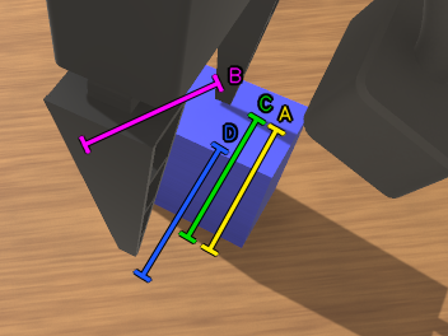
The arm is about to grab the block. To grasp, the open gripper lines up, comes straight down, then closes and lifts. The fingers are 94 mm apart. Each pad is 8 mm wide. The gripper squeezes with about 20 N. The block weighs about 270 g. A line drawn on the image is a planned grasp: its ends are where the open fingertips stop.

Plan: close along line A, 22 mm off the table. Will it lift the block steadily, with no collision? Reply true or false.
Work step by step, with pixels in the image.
Open fingertips: [209, 250] and [276, 129]
Way in: clear.
The fingers overlap it by 50 mm from their tips.
Width at the pads: 48 mm
Once gripped, the pads press on it head-on.
Weight: about 270 g
Center of mass: [202, 150], 29 mm horizontally from the middle of where it's gripped
The pads can hold that.
Answer: true
